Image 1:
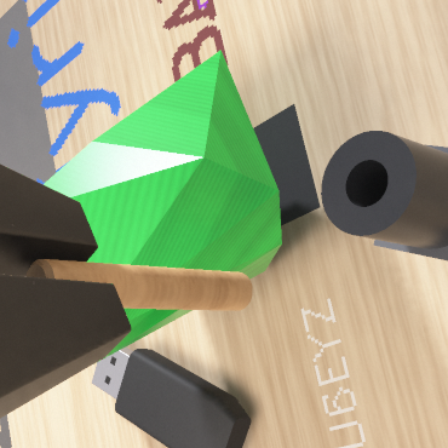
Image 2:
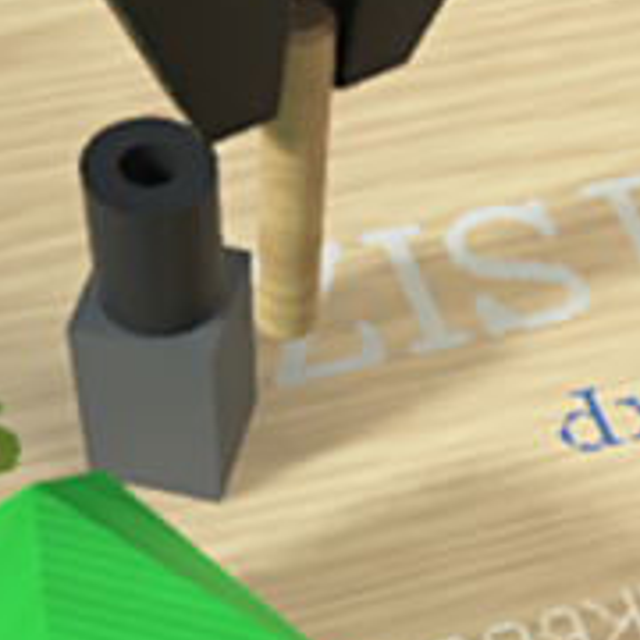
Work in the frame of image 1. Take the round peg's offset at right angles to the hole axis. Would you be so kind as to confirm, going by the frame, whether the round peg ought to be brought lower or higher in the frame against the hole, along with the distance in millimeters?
Higher, 18.4 mm

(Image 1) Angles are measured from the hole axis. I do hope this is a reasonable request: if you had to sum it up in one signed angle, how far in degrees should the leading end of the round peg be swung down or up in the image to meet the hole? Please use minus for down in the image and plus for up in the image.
-2°

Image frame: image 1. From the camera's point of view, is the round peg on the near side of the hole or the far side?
The far side.

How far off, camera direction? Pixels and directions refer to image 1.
17.4 mm too far from the camera.
